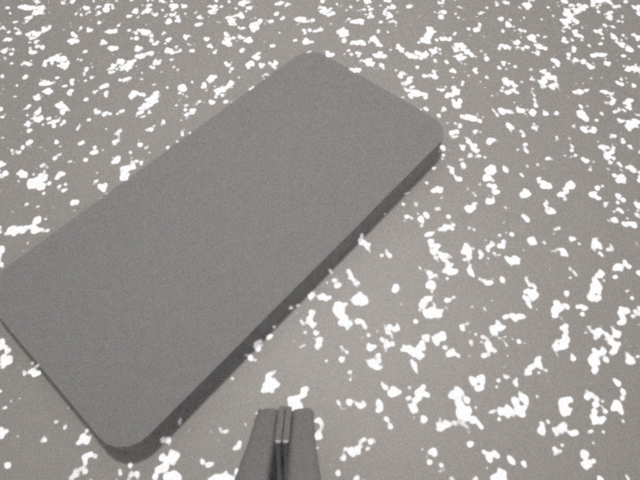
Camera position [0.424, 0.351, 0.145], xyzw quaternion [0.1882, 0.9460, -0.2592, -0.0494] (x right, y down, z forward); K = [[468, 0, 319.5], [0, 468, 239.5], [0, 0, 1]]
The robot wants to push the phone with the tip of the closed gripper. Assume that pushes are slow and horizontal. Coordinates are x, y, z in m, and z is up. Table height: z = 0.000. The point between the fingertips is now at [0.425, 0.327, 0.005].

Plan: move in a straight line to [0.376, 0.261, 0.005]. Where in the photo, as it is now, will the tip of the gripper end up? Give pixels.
[349, 194]

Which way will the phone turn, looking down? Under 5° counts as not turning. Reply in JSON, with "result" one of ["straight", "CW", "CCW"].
{"result": "CCW"}
